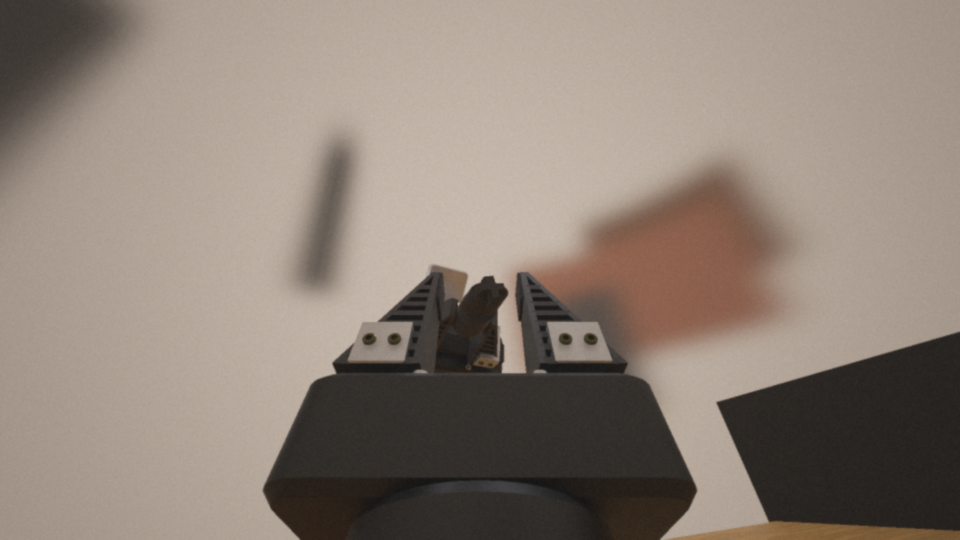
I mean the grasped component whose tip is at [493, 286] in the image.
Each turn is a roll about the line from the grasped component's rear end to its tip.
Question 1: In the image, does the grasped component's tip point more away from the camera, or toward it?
Toward
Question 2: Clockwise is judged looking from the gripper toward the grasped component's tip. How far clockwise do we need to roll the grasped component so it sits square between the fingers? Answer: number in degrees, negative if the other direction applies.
-17
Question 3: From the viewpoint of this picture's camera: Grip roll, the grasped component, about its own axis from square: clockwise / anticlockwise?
Anticlockwise
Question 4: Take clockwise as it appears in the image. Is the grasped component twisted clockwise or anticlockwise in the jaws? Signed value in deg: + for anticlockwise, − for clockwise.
17
